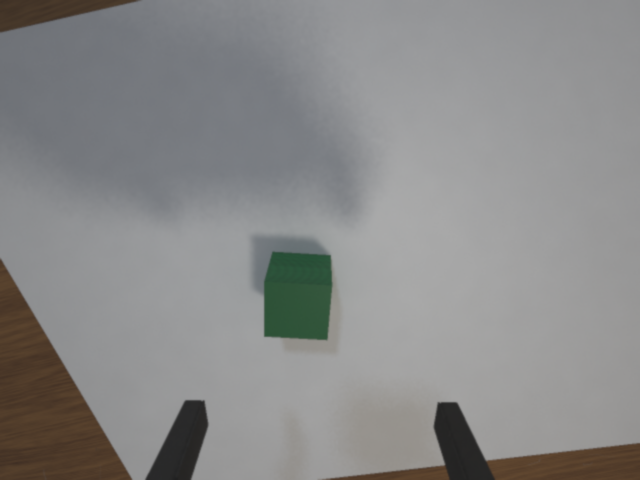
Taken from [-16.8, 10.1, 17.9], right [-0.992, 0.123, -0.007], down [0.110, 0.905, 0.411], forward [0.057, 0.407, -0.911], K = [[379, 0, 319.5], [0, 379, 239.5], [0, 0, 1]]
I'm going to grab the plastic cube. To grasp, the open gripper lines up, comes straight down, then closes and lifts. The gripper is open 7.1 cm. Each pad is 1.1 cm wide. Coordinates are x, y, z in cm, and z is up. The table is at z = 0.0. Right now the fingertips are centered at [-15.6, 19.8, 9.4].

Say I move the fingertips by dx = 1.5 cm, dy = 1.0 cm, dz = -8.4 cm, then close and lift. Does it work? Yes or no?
Yes

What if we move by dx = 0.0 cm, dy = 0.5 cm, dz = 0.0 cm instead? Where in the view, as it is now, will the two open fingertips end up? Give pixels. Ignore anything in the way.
[210, 424] and [435, 426]

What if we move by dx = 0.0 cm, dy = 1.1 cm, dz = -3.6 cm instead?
[237, 359] and [411, 360]

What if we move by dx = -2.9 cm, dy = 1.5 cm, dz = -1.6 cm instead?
[306, 400] and [504, 402]
